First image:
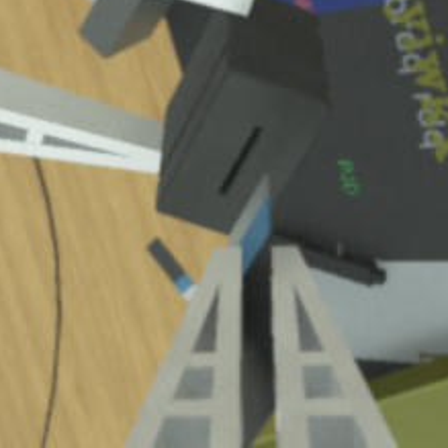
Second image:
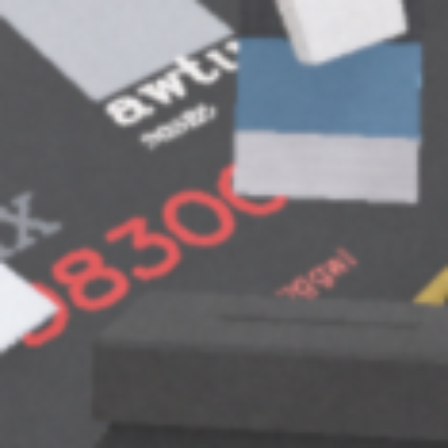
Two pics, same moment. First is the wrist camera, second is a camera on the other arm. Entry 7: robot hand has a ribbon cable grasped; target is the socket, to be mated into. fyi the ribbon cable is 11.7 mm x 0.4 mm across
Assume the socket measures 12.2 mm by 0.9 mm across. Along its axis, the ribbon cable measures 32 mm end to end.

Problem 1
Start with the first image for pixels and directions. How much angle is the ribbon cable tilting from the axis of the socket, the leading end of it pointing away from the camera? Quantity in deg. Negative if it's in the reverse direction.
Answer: -1.1
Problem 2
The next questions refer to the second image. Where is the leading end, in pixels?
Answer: (324, 197)
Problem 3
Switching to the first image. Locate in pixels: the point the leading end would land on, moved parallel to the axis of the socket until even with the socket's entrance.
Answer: (247, 165)
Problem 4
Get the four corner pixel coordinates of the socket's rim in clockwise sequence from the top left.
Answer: (256, 127), (262, 129), (225, 195), (219, 193)
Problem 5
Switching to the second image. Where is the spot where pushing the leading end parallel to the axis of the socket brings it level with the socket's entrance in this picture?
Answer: (322, 318)
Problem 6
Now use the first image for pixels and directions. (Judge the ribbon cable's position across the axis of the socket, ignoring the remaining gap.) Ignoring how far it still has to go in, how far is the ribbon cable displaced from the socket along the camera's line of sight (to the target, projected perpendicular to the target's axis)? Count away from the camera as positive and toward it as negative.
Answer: +0.6 mm
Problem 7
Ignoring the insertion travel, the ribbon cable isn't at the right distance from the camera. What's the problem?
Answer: It's too far from the camera.
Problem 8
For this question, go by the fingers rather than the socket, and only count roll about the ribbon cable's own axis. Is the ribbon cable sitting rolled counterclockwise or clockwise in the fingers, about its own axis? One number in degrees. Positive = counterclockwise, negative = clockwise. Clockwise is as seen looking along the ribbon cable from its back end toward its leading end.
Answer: -24.5
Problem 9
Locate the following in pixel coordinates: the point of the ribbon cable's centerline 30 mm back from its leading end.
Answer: (253, 425)
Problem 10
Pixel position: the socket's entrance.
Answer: (240, 162)
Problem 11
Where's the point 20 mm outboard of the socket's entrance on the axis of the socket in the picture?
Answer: (240, 278)
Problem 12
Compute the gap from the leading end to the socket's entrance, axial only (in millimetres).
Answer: 7.8 mm
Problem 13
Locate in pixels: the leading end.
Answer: (247, 207)
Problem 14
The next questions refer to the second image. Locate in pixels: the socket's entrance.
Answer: (317, 322)
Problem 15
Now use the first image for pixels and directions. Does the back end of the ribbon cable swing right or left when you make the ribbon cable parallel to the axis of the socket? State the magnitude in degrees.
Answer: left, 0.8 degrees
